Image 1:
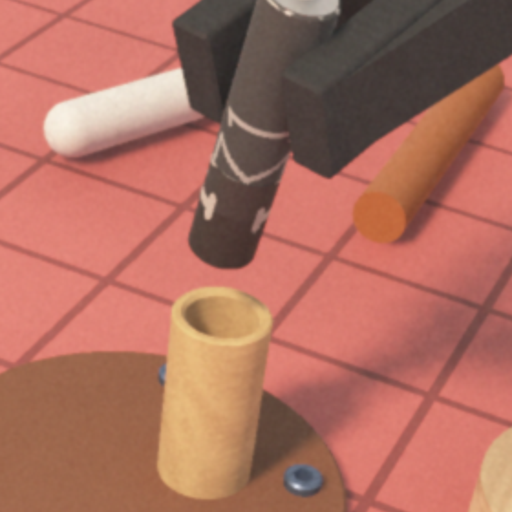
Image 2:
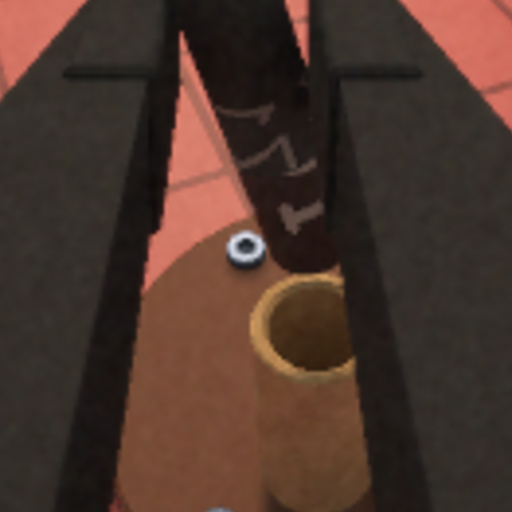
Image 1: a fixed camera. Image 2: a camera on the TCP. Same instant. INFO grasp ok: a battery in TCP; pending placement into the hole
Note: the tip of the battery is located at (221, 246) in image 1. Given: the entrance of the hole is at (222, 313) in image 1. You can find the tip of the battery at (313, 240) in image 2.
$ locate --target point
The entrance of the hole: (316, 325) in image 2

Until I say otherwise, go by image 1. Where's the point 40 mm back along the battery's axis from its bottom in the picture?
(294, 19)
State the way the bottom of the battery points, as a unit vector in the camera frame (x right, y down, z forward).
[-0.24, 0.58, 0.77]
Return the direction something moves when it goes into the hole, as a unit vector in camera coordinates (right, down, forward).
[-0.11, 0.74, 0.67]
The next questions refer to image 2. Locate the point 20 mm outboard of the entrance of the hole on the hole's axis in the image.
(315, 216)
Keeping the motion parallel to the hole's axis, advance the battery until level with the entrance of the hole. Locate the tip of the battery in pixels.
(314, 308)
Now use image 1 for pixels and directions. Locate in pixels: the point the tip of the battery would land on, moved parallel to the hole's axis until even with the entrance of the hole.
(212, 319)
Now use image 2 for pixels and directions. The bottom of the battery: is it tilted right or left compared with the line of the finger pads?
right
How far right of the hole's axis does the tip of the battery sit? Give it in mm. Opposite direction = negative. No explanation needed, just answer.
0
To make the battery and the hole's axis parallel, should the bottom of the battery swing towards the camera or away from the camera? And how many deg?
away, 1°
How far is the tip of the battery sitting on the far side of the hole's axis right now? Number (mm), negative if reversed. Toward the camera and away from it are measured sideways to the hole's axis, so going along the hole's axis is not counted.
+2
